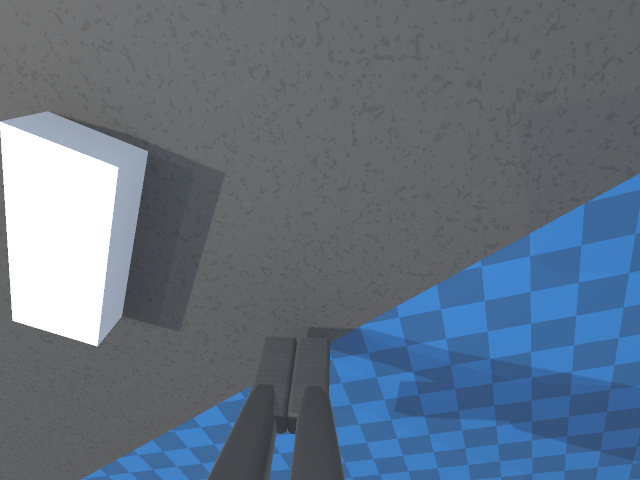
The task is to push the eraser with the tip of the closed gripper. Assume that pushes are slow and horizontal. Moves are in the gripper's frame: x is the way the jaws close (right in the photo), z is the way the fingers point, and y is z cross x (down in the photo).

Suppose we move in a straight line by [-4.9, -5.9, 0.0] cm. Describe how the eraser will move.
It slides, and turns counterclockwise by about 35° (seen from above).

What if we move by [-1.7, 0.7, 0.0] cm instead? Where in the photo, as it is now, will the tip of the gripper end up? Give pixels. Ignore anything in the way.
[244, 359]
